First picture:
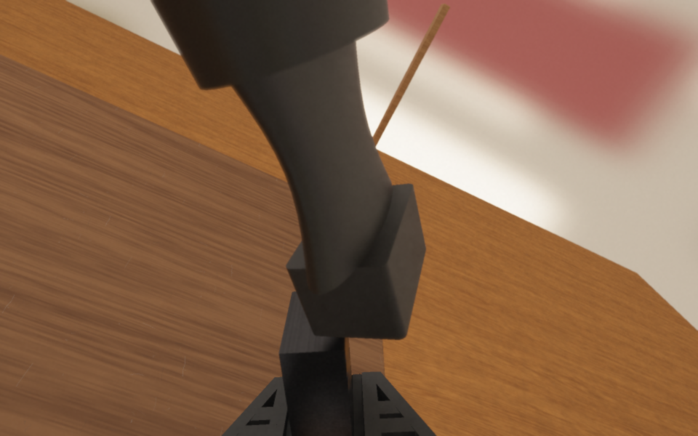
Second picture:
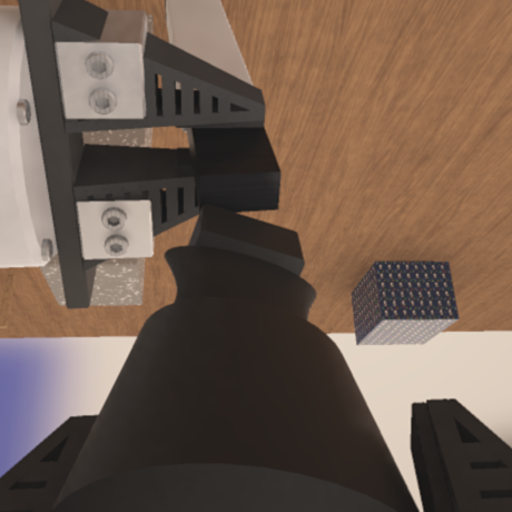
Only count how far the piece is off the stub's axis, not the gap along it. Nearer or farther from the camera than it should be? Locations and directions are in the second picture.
farther

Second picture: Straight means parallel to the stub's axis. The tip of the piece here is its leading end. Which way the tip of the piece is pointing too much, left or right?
It points too much to the right.

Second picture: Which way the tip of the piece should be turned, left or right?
It should be turned to the left.

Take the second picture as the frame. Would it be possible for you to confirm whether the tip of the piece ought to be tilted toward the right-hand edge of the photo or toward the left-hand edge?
It ought to be tilted toward the left-hand edge.

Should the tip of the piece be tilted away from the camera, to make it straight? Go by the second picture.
No

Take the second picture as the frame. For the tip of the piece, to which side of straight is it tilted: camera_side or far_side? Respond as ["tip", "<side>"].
["tip", "far_side"]

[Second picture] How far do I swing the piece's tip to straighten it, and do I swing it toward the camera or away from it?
12.4°, toward the camera

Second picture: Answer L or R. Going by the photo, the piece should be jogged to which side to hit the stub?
R

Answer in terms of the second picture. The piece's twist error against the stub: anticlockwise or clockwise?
The twist error is clockwise.

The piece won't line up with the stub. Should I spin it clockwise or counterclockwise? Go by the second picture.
Spin it 18.8° counterclockwise.

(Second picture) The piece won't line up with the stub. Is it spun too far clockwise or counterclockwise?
It's spun 18.8° too far clockwise.

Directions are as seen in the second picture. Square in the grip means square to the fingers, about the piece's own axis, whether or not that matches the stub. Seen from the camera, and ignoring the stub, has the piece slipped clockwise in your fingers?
Yes

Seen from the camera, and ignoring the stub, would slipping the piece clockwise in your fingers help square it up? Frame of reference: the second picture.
No

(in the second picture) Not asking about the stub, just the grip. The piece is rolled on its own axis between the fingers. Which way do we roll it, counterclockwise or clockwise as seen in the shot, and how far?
Counterclockwise, 24.6°
